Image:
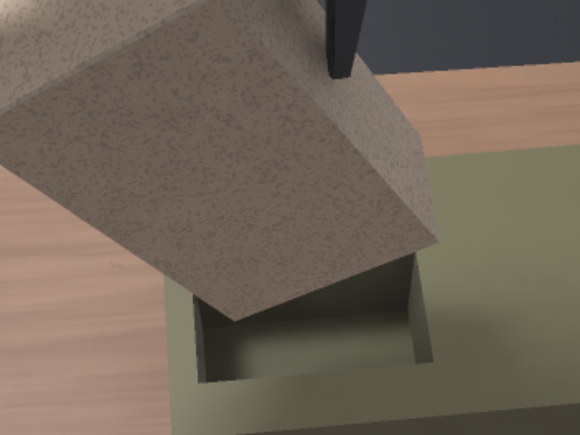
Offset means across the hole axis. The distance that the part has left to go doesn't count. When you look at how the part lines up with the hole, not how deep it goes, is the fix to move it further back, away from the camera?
Yes
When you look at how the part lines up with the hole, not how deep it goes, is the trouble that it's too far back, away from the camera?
No
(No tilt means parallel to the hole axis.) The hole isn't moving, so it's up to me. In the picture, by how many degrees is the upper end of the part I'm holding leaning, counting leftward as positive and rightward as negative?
28.0°
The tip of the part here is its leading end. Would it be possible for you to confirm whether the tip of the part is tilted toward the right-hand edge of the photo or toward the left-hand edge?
It is tilted toward the right-hand edge.
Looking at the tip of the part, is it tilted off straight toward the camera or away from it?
Away
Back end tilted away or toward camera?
toward
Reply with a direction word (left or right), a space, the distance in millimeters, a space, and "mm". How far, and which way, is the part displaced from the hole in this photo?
right 4 mm
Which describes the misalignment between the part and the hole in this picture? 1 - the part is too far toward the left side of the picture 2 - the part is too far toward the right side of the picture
2
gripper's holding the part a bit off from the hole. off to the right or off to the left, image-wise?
to the right
